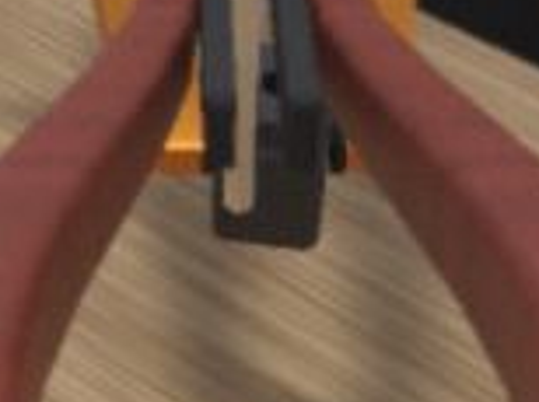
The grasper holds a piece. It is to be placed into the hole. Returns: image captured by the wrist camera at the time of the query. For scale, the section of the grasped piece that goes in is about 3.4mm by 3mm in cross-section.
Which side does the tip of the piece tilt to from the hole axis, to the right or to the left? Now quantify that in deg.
Right, 1°

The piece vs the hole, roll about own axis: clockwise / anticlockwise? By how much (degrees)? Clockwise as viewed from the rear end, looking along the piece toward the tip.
Unclear from this view: somewhere between 14° clockwise and 20° anticlockwise. A closer look or another angle would help.

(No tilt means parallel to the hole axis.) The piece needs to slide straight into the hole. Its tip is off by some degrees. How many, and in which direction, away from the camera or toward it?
8 degrees, away from the camera.

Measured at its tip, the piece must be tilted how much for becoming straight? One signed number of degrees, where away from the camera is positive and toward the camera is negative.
-8°

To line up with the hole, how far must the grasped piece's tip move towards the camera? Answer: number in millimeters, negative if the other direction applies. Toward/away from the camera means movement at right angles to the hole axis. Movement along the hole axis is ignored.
-16.0

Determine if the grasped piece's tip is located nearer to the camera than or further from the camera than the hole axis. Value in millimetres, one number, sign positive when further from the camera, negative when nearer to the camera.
-16.0

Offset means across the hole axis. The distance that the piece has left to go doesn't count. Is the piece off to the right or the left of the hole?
It's off to the left.
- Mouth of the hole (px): (277, 82)

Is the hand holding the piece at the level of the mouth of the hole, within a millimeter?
Yes
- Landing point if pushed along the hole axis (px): (238, 201)
